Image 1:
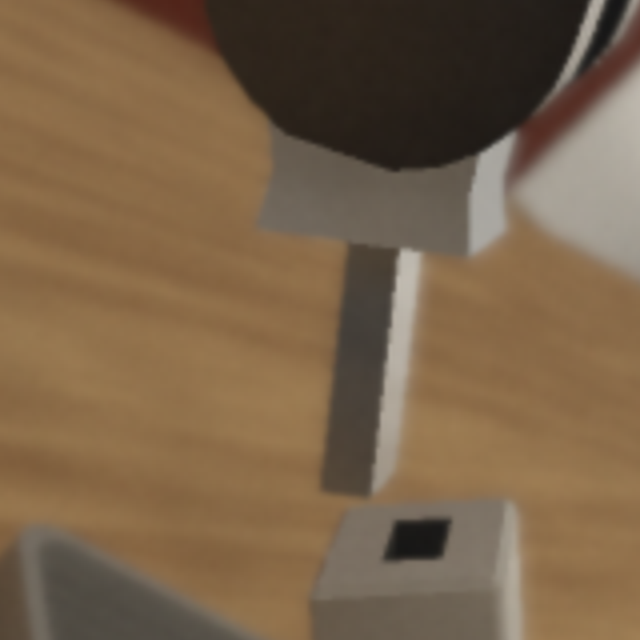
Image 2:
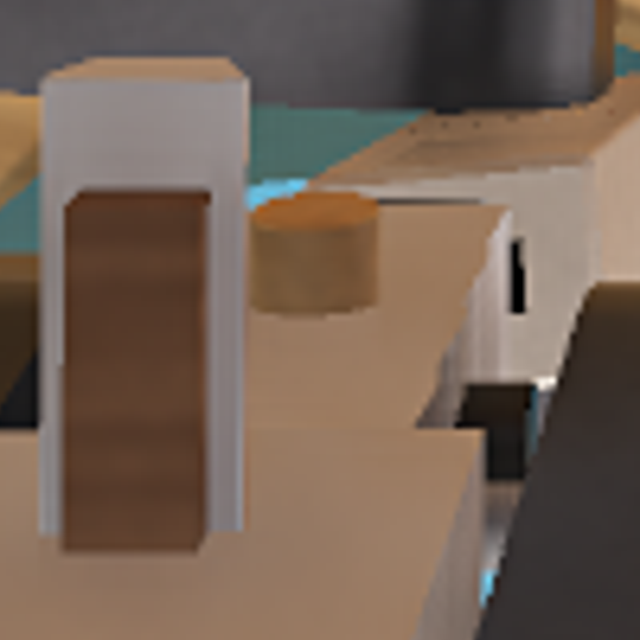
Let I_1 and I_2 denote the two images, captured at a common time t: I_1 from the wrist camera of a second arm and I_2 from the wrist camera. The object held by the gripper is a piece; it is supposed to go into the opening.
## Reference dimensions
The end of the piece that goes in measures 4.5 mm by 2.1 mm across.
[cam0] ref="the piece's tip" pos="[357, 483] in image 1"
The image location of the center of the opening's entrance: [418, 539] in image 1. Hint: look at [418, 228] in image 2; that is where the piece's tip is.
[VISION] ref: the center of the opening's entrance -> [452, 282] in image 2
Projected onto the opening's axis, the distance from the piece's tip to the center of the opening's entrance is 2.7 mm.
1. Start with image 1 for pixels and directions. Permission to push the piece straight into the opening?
Not yet. Swing the piece's rear end 9° left and 3° toward the camera, pivoting on its tip. Roll it 6° counterclockwise, as seen from its rear end. Shift the piece 2.3 mm right. Then slide it straight in.
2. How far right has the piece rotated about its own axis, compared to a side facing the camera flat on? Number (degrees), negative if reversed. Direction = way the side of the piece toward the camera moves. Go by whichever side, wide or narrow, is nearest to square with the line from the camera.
-12
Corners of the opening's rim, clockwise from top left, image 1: [394, 520], [452, 517], [442, 558], [381, 562]
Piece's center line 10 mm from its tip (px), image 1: [385, 246]
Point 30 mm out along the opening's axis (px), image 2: [172, 518]
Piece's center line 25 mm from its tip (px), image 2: [260, 554]
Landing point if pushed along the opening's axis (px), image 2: [437, 215]
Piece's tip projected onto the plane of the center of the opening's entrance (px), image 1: [361, 545]
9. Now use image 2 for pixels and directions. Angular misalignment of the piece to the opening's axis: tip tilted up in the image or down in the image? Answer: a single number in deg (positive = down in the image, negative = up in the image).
-9
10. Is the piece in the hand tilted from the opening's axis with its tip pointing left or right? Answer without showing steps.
Left
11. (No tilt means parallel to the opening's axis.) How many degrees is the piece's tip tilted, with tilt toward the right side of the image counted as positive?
-5°
